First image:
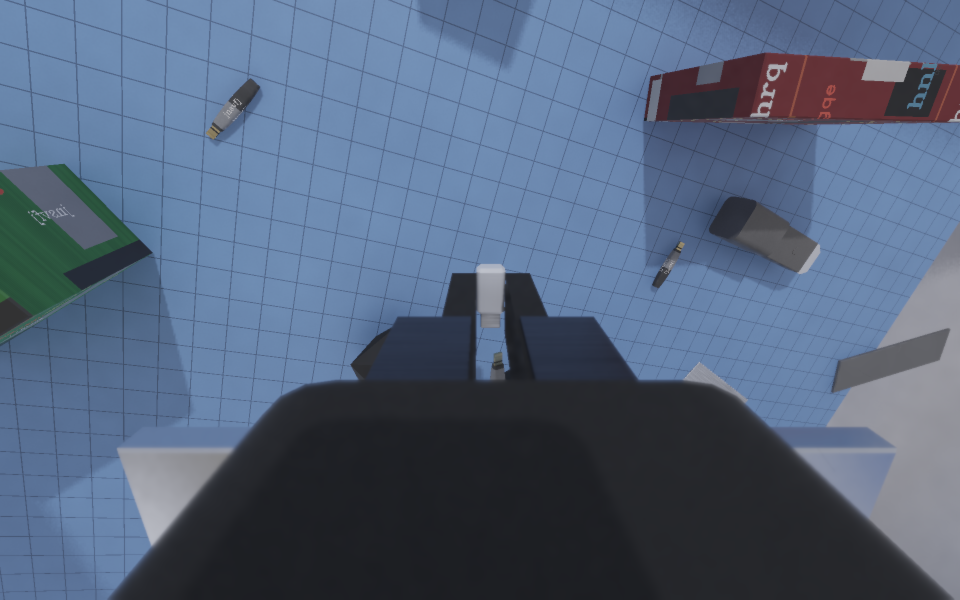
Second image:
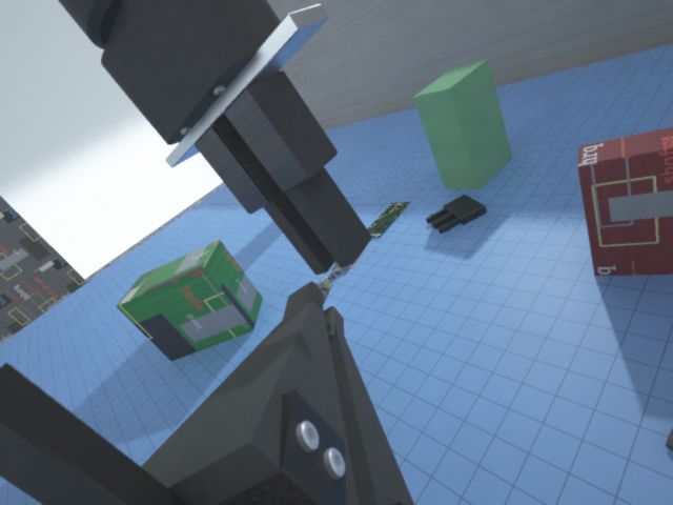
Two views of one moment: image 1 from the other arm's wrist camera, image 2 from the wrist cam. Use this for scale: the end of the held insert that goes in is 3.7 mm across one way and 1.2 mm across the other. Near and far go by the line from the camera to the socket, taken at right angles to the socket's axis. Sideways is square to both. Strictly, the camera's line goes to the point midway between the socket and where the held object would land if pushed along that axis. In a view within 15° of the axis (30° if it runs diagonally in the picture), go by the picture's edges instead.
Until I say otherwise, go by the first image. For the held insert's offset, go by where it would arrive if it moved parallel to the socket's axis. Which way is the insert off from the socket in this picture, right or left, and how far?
Right, 3.2 mm
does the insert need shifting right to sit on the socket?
no
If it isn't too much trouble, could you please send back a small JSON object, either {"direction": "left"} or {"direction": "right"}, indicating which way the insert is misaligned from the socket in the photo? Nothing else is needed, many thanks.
{"direction": "right"}
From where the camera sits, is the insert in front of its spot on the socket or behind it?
in front
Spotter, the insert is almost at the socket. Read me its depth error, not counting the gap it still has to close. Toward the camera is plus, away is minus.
+1.7 mm
